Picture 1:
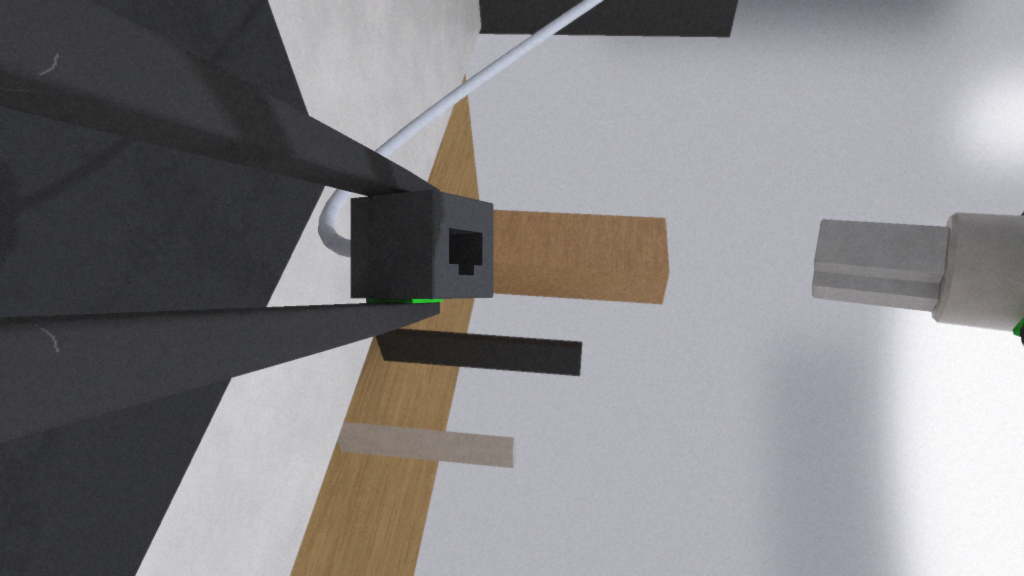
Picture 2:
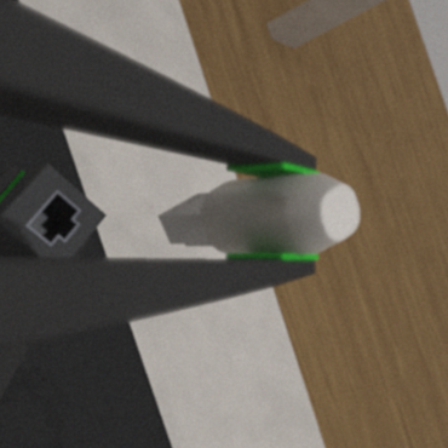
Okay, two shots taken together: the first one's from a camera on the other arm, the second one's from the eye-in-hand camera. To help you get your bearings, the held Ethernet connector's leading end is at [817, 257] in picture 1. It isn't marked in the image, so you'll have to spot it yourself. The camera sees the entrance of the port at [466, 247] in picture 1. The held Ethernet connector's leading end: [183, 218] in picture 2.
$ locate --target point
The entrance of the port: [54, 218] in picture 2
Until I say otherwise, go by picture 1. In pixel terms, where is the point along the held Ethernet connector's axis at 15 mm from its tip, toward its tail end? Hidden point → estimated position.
[941, 268]
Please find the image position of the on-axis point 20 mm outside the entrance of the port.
[551, 244]
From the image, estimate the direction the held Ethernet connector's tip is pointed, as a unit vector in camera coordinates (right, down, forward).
[-0.86, -0.12, 0.50]
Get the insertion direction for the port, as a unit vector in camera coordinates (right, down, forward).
[-0.86, 0.00, 0.51]
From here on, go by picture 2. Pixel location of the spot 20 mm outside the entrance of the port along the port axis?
[86, 210]
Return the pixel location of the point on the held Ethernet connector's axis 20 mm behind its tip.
[246, 216]
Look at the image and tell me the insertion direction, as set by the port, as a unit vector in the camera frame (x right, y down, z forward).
[-0.74, 0.05, 0.67]
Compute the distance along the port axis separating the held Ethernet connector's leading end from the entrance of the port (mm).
66.6
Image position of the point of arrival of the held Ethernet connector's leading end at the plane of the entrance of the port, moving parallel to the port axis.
[53, 242]
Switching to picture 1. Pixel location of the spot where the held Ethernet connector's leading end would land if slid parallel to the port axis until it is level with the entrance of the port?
[451, 265]
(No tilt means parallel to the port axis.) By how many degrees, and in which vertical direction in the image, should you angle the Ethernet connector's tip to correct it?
7° down
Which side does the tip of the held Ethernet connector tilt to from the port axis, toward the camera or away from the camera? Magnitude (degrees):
0°
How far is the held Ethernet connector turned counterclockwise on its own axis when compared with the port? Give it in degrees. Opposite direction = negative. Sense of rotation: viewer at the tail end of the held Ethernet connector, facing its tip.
-22
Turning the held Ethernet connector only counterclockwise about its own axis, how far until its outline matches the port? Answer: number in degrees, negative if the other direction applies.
22
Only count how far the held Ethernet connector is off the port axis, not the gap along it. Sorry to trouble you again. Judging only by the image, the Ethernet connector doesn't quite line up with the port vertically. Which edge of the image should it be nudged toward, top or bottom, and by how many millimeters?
Top, 3.6 mm
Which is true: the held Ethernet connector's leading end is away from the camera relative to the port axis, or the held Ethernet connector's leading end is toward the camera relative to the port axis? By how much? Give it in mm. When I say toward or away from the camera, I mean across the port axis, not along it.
5.7 mm toward
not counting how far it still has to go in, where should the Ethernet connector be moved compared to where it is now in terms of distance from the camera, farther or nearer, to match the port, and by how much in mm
farther, 5.7 mm
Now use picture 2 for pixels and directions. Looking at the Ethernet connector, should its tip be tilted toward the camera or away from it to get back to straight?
away
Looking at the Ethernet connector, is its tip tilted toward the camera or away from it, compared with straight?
toward
